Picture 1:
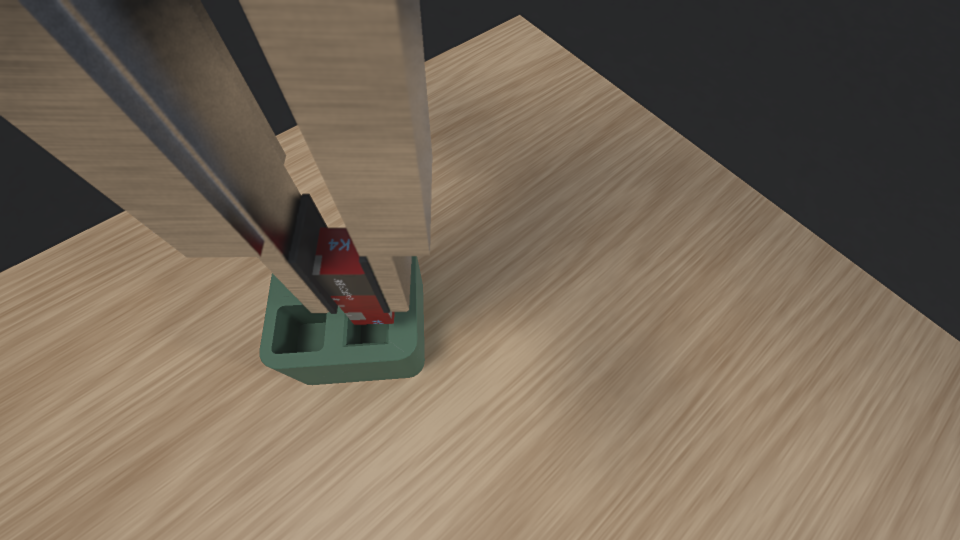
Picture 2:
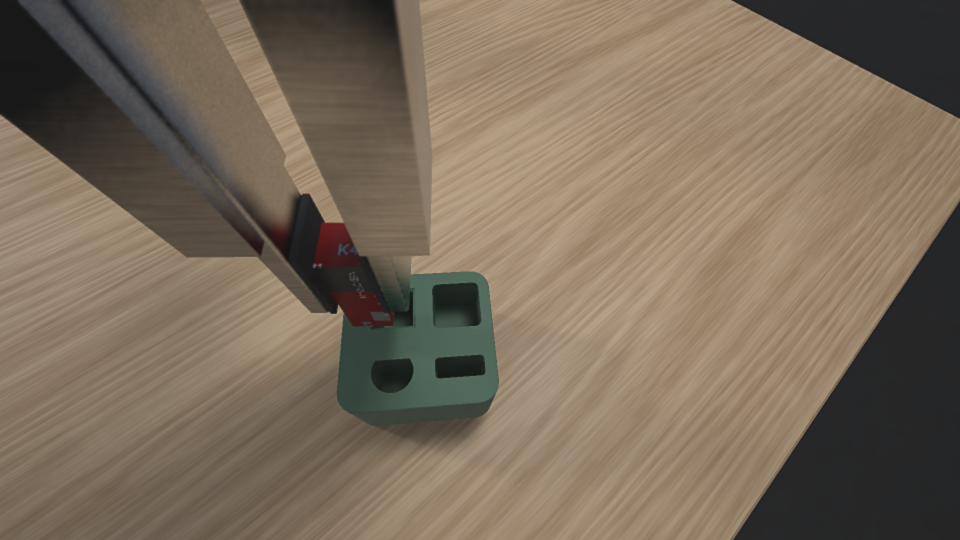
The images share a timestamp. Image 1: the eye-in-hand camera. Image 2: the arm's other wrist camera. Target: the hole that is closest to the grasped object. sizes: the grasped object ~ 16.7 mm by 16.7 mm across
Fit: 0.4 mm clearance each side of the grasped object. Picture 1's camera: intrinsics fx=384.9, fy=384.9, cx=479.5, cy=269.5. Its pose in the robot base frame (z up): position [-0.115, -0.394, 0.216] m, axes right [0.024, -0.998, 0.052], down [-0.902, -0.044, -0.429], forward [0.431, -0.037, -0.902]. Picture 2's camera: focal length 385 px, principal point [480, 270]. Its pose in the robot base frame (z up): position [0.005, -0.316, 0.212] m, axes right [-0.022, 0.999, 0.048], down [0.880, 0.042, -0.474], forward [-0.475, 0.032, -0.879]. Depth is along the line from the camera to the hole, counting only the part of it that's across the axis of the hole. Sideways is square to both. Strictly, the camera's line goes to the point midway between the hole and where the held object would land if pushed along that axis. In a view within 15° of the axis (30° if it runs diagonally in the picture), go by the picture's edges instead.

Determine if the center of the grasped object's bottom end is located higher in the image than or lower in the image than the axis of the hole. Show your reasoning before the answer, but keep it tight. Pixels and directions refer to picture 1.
Bottom at [375, 305], hole at [366, 323]
Gap along the axis ≈ 11.6 mm
Pushed straight in, it lands at [380, 314]
Its miss has a component of 9.9 px toward the top of the picture
Scale that way ≈ 2.1 px/mm
Offset = 9.9 / 2.1 = 4.7 mm
=> higher

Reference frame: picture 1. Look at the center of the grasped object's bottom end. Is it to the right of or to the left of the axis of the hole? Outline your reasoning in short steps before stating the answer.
Bottom at [375, 305], hole at [366, 323]
Gap along the axis ≈ 11.6 mm
Pushed straight in, it lands at [380, 314]
Its miss has a component of 12.7 px right
Scale that way ≈ 2.21 px/mm
Offset = 12.7 / 2.21 = 5.7 mm
=> right
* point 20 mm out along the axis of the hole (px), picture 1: [356, 308]
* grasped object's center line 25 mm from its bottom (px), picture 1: [362, 282]
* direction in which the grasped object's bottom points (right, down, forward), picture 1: [-0.05, 0.42, 0.90]
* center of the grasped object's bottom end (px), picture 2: [374, 307]
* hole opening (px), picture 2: [393, 308]
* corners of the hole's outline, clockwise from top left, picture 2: [375, 292], [412, 290], [412, 325], [373, 327]
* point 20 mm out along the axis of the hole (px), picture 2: [386, 290]
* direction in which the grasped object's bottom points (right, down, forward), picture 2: [-0.05, 0.48, 0.88]
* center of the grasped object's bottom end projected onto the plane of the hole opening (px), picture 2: [379, 317]

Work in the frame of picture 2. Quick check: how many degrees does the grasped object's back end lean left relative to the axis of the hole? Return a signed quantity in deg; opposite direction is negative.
0
